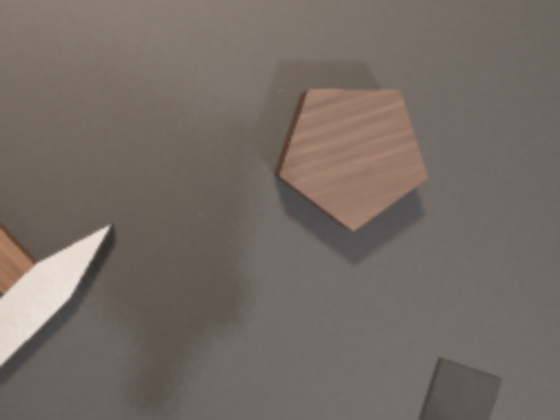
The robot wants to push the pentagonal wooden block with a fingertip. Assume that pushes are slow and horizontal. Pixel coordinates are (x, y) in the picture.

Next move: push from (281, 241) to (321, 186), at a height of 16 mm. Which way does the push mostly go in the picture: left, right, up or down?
up

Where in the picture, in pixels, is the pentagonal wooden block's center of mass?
(347, 153)

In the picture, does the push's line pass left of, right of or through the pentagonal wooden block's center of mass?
Through it

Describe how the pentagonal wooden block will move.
It slides along with almost no turn.
